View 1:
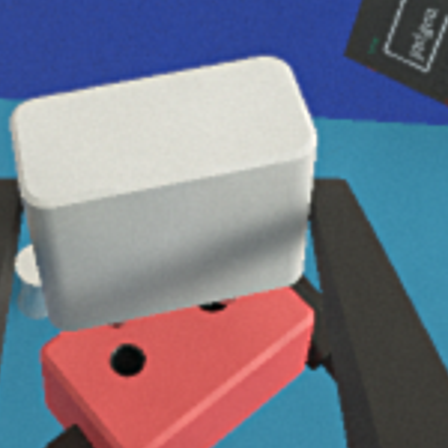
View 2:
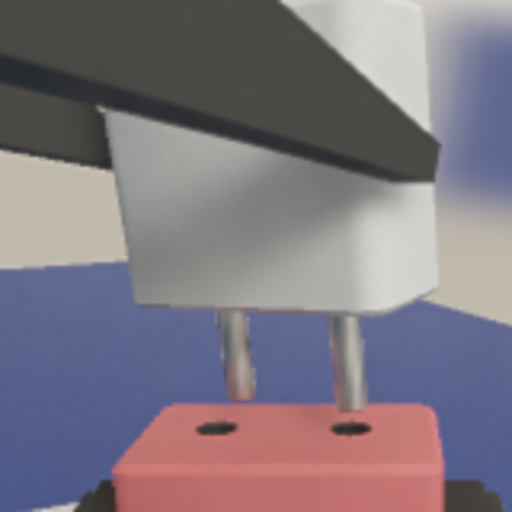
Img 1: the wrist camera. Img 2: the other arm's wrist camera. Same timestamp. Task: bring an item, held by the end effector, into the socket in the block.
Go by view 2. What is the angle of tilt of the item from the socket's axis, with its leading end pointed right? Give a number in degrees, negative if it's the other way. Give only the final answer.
+4
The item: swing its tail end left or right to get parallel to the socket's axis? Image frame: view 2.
Right
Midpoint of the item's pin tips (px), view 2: [295, 403]
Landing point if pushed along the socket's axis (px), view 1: [171, 316]
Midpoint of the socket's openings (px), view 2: [283, 428]
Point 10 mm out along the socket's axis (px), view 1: [172, 295]
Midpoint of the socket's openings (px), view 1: [170, 327]
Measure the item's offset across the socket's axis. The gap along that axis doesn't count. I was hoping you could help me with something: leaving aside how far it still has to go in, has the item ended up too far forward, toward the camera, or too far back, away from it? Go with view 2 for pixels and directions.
back
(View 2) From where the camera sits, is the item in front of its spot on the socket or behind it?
behind
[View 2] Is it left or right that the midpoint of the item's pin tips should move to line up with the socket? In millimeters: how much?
1.7 mm left
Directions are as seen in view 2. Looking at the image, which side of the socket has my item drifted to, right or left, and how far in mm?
Right, 1.7 mm
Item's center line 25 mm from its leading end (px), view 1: [167, 225]
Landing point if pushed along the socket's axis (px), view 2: [295, 424]
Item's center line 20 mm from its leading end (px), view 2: [279, 263]
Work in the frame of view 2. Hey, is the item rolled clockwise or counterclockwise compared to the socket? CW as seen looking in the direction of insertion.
Clockwise
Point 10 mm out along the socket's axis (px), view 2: [281, 360]
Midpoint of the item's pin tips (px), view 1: [171, 306]
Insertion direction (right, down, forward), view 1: [-0.01, 0.74, 0.67]
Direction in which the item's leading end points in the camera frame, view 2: [0.07, 0.96, 0.28]
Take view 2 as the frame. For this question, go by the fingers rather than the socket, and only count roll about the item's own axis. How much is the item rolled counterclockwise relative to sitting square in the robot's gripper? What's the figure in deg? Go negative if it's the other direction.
+12
